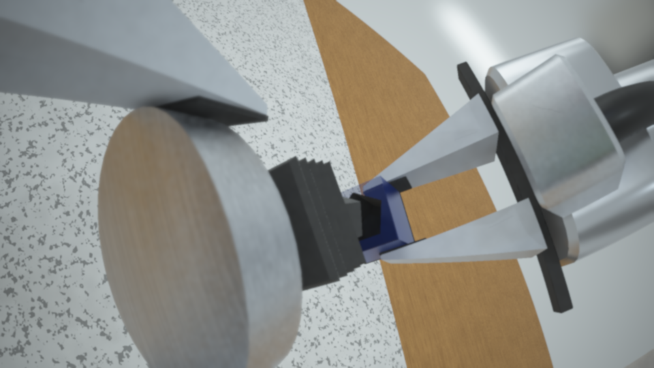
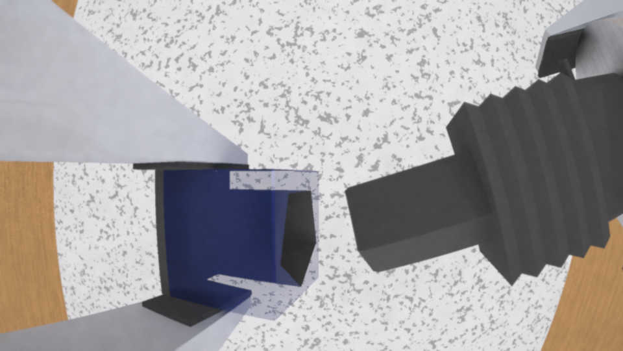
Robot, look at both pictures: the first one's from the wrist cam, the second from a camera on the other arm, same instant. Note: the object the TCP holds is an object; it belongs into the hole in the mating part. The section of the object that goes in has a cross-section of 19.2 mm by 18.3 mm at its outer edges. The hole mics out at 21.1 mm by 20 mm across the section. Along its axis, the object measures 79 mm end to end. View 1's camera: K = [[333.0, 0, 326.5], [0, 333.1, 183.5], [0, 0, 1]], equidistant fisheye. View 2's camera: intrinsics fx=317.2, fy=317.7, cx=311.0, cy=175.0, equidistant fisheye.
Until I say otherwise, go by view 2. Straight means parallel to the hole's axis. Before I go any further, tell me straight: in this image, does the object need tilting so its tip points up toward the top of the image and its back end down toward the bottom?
Yes

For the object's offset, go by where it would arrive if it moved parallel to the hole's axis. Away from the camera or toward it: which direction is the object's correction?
Toward the camera.

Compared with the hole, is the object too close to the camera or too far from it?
Too far

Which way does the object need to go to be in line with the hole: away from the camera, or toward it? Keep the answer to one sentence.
It needs to go toward the camera.

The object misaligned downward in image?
No

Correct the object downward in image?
Yes
